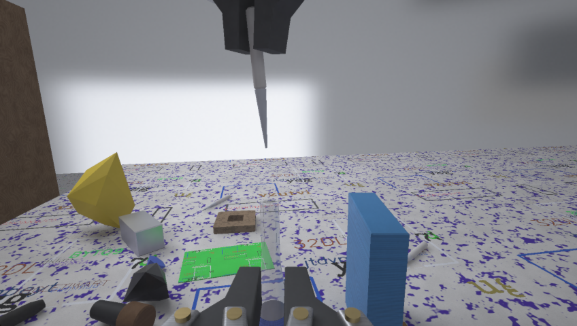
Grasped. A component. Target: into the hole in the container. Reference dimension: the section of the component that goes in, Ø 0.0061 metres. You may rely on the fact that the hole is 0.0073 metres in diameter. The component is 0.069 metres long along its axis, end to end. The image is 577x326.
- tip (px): (266, 148)
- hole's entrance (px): (269, 201)
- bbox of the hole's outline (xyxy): [263, 199, 275, 203]
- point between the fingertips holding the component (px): (255, 51)
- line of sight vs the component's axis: 83 degrees
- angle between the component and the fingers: 9 degrees
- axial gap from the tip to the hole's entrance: 32.0 mm
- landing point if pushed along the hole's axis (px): (268, 205)
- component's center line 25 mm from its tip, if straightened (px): (264, 99)
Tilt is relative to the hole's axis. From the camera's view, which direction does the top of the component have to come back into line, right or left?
Right
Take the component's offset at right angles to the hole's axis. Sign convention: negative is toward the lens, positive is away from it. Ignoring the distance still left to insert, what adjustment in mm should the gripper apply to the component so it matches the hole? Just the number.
6.1
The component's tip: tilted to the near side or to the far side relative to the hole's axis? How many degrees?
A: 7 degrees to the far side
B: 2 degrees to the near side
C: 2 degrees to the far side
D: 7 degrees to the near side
B
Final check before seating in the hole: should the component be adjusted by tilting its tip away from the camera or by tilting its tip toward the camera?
It should be adjusted by tilting its tip 2° away from the camera.
